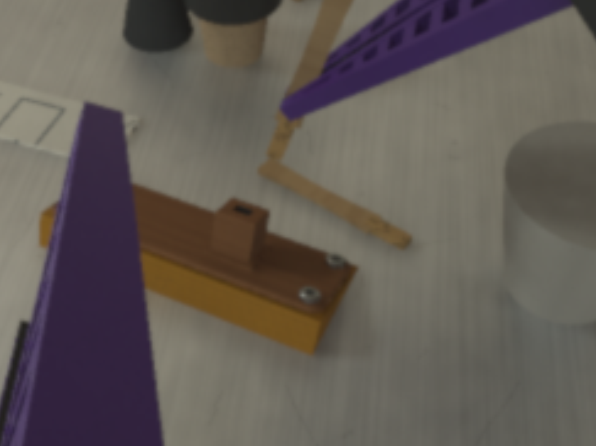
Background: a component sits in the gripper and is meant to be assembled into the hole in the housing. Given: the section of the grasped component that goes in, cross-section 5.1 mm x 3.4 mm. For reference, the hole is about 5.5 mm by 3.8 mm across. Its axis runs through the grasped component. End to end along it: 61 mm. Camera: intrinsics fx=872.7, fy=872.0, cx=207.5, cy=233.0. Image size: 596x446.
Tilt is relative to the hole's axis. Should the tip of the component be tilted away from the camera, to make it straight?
No

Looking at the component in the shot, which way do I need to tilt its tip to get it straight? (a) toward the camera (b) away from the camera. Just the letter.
a

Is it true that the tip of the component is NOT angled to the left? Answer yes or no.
no

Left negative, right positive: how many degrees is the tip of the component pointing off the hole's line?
-10°

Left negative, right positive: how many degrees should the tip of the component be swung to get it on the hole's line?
10°

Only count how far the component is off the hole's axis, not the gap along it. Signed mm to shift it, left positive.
6.6 mm

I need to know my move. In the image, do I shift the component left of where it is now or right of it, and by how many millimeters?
Left of it, 6.6 mm

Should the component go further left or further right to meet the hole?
left
